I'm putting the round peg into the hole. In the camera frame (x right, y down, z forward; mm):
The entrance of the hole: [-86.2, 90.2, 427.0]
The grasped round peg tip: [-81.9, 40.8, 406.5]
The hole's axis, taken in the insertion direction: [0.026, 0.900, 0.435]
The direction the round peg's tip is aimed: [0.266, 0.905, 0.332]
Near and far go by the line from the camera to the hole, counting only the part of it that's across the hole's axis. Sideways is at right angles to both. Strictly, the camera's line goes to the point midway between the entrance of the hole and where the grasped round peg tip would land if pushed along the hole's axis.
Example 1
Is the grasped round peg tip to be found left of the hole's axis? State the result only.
No
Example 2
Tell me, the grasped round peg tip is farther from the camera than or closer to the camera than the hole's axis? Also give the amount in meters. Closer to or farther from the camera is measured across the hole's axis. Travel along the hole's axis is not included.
Farther, 0.001 m
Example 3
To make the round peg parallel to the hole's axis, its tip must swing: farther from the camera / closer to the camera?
Farther
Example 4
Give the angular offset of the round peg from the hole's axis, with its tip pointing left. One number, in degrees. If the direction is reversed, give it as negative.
-12
